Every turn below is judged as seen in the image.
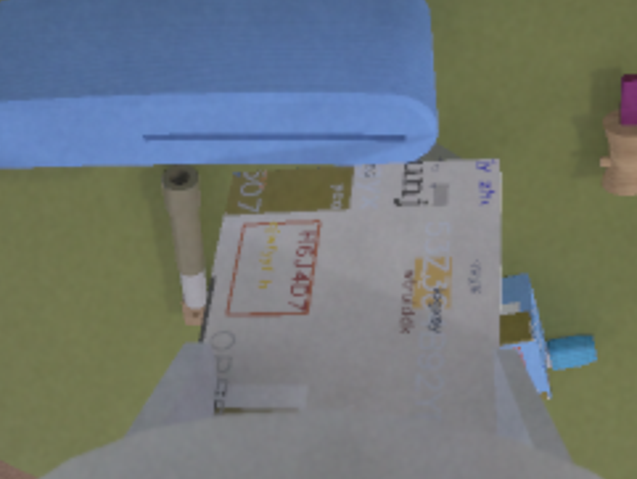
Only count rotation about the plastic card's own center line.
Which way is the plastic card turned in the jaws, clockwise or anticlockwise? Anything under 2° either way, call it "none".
Anticlockwise
